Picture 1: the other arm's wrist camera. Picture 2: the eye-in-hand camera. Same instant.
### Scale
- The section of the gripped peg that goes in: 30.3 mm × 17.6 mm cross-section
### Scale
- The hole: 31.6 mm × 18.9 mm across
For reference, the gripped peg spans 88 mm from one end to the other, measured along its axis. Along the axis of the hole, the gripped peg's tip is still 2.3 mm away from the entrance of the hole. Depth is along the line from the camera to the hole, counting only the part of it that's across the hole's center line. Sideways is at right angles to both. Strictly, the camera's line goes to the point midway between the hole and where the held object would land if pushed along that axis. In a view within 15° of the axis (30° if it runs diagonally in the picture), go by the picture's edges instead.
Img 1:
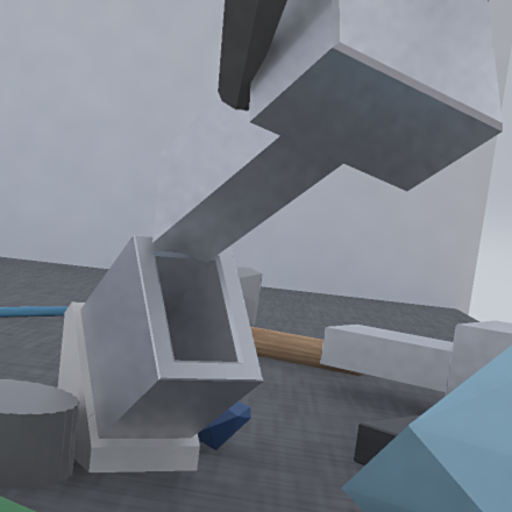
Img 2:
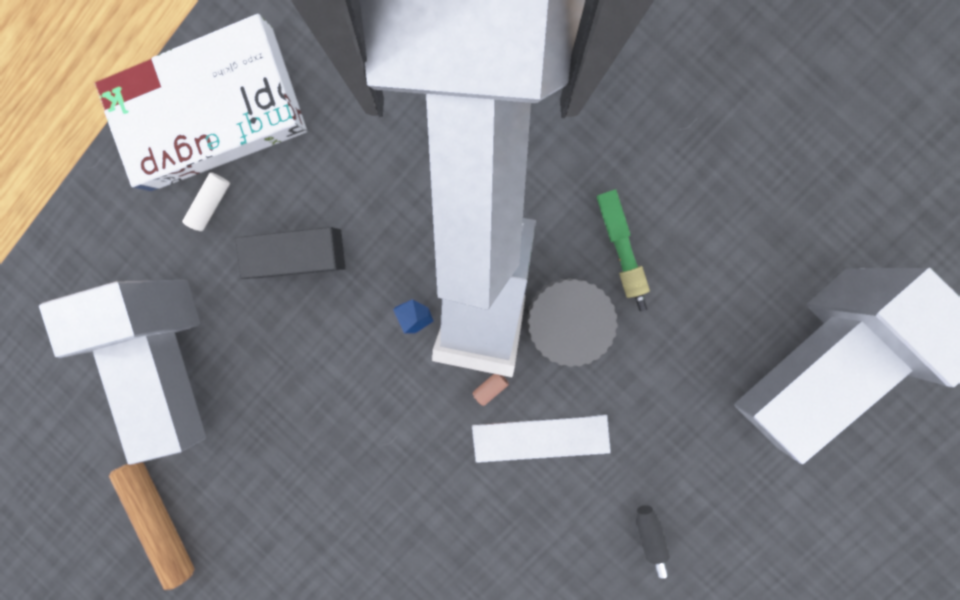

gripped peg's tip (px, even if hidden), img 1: (182, 207)
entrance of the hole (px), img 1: (197, 306)
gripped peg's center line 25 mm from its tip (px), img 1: (233, 164)
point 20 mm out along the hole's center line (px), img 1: (232, 269)
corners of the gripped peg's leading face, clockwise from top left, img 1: (161, 156), (209, 176), (204, 261), (153, 242)
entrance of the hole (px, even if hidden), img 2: (494, 240)
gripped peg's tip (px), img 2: (481, 281)
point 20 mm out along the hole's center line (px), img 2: (500, 194)
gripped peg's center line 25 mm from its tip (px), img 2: (481, 213)
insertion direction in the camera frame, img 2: [-0.10, 0.74, 0.66]
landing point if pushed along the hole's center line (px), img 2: (480, 286)
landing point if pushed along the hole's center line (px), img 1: (179, 212)

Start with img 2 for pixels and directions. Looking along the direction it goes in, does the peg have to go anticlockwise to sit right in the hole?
Yes

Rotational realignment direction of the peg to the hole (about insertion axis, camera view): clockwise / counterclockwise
counterclockwise

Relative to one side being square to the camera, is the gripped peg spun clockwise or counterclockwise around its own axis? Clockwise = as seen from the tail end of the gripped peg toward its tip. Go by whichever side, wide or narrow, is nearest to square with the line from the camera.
clockwise

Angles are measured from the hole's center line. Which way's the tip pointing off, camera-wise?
Toward the camera.

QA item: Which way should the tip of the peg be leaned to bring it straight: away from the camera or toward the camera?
The tip should be leaned 7° away from the camera.

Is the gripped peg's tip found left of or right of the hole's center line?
left

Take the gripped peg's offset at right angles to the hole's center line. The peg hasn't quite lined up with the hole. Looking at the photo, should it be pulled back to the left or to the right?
It should be pulled back to the right.

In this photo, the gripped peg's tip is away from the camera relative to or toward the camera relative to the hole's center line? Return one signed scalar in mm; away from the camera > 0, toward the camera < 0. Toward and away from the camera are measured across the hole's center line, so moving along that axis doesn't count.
-30

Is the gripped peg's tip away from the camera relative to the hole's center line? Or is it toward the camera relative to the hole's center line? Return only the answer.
toward

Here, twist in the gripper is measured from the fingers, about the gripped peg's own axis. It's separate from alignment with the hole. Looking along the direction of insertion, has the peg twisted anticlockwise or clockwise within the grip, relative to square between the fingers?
clockwise

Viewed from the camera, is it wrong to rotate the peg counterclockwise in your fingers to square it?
No

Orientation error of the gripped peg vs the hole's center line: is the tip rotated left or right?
right

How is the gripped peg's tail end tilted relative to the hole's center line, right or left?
left

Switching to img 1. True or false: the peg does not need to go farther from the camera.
True

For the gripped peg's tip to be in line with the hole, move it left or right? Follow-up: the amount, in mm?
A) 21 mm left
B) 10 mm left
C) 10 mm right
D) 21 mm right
D

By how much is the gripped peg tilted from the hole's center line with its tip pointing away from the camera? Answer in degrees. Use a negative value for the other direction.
0
